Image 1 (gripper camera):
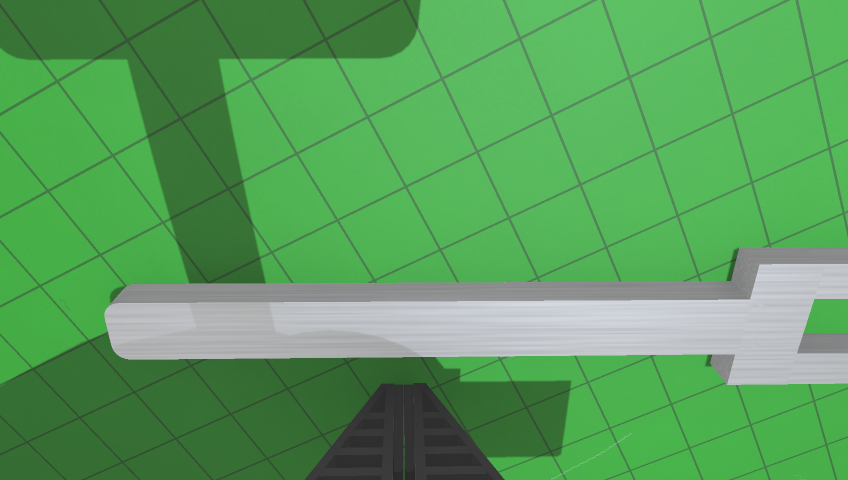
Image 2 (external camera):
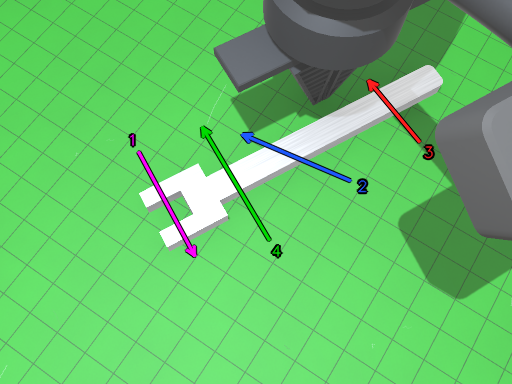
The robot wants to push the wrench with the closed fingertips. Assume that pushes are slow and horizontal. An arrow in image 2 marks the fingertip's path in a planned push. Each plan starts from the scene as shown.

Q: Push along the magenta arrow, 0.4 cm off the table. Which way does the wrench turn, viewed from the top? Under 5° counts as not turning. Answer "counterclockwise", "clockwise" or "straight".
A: counterclockwise

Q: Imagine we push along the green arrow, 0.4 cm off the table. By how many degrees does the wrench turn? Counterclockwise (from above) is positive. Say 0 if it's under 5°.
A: -29
